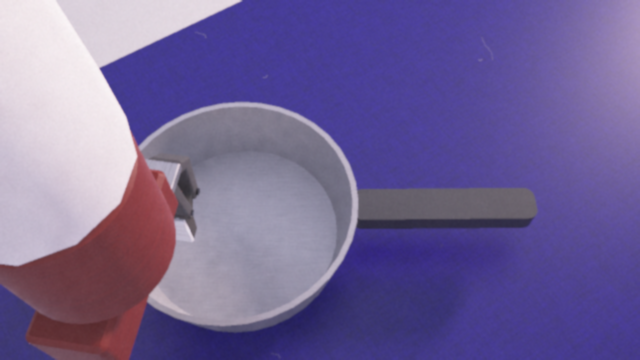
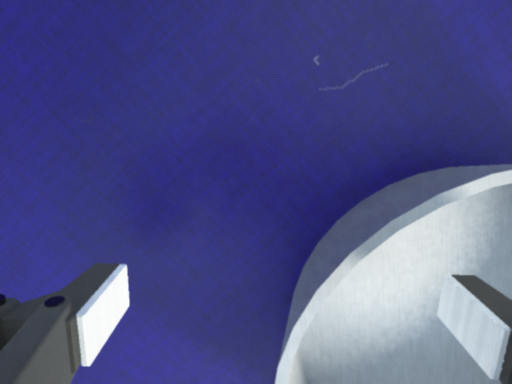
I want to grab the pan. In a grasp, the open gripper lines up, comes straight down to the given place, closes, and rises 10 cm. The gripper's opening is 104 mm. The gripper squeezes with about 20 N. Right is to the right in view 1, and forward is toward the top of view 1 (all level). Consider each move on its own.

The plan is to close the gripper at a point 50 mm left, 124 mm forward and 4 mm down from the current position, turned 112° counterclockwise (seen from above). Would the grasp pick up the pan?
No

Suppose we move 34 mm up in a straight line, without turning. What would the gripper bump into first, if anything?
Nothing

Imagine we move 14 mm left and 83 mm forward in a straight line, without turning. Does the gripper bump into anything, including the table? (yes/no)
yes

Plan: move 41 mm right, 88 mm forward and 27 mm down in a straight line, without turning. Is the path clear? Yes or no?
No

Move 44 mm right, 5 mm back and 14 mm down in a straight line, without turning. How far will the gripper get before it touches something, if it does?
All the way

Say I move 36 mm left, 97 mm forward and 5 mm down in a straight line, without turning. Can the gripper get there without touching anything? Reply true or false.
false
